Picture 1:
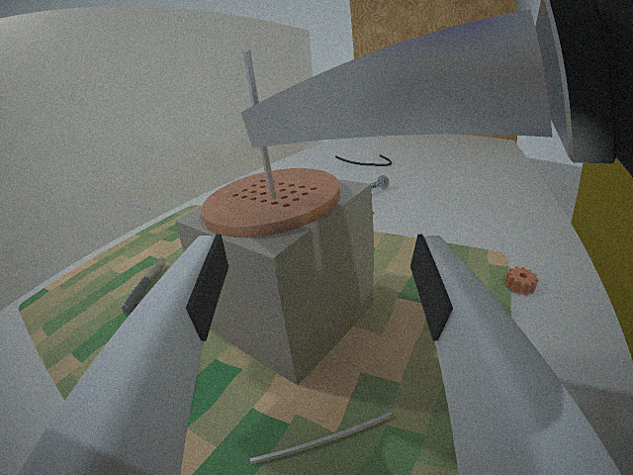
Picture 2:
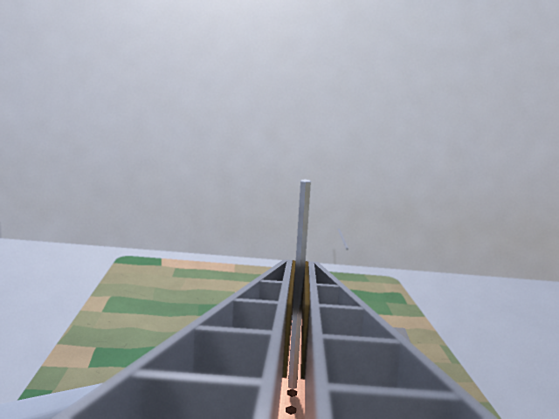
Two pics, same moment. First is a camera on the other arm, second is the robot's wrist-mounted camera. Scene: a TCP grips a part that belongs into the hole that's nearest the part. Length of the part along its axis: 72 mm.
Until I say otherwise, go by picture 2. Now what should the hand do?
It's lined up and straight, so push it straight in.
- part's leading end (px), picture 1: (273, 198)
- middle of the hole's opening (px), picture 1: (274, 203)
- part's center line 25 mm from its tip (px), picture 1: (263, 149)
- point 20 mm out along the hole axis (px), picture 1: (266, 165)
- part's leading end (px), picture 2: (292, 386)
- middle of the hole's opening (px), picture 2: (292, 392)
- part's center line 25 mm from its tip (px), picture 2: (296, 322)
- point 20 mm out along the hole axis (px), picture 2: (295, 342)
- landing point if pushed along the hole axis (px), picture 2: (292, 392)
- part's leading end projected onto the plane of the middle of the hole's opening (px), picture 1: (274, 203)

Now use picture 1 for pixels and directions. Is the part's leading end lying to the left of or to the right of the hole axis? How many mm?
0.0 mm

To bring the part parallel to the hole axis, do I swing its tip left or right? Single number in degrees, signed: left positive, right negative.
0
